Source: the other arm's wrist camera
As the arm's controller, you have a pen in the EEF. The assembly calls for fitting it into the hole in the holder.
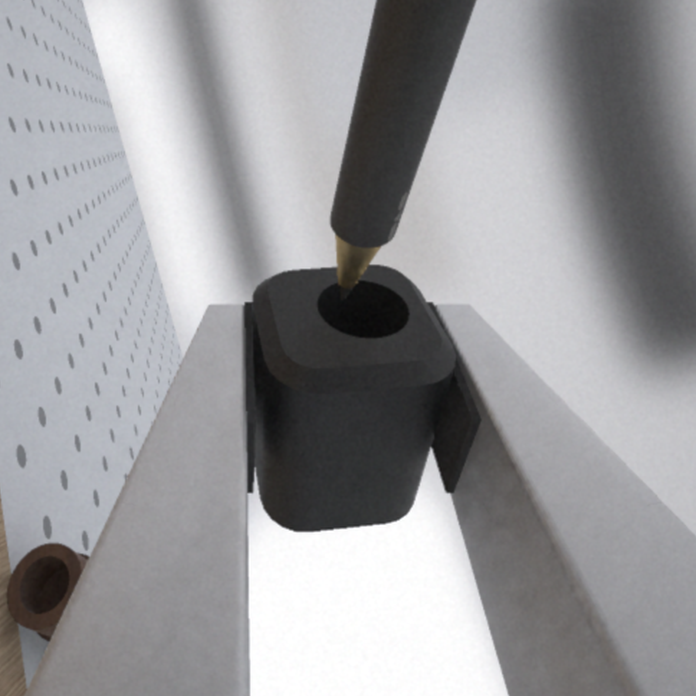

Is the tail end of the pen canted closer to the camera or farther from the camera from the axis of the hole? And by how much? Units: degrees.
14° closer
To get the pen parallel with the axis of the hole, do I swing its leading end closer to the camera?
yes
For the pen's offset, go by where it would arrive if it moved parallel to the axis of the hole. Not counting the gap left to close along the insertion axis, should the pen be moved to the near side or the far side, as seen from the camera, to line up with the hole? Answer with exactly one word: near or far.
near
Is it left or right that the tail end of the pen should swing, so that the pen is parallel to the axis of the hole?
left
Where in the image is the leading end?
(342, 298)
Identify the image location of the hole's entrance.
(362, 307)
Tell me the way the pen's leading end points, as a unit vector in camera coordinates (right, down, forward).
[-0.03, 0.64, 0.77]
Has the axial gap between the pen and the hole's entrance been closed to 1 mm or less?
yes
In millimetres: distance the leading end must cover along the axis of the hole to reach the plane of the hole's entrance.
0 mm
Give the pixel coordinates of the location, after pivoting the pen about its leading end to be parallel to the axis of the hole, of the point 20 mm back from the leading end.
(356, 186)
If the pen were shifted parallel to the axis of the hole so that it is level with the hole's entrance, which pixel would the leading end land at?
(341, 299)
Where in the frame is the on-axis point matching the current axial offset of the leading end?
(362, 306)
